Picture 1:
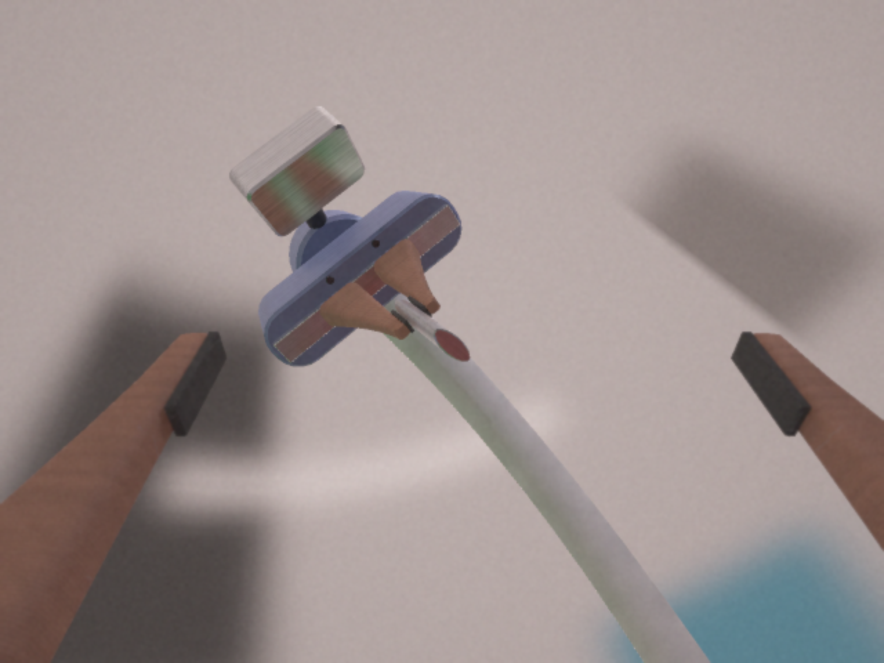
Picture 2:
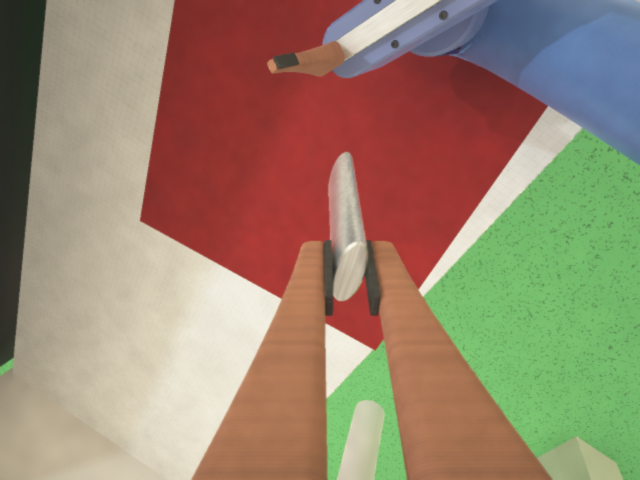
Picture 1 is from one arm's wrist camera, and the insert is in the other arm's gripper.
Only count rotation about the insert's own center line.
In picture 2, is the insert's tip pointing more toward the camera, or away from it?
Away
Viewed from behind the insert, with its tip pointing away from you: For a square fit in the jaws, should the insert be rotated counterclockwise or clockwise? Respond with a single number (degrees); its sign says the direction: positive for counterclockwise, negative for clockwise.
11.3
